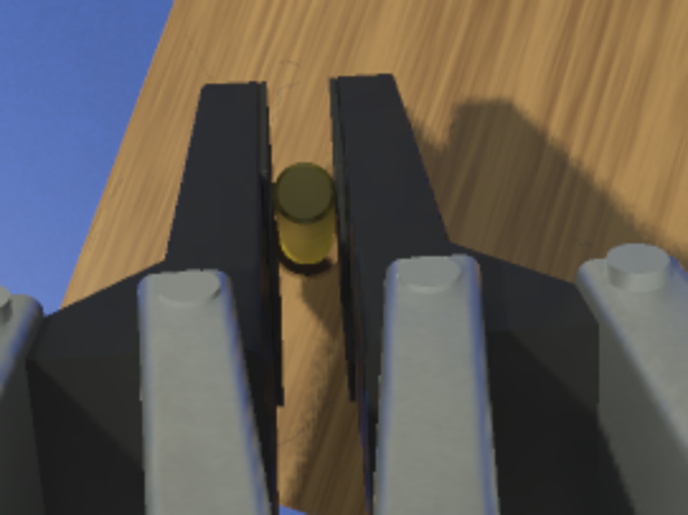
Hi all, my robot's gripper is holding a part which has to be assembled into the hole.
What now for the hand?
It's lined up and straight, so push it straight in.
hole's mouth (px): (307, 239)
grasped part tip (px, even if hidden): (307, 238)
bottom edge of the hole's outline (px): (307, 275)
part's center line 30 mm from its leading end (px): (304, 194)
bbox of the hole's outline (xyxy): [272, 204, 343, 275]
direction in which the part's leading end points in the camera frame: [0.00, 0.23, 0.97]

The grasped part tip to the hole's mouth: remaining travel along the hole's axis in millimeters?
Unclear when looking along the axis: probably 0 to 6 mm. A side view would help.
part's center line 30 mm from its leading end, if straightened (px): (304, 194)
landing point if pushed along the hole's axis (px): (307, 238)
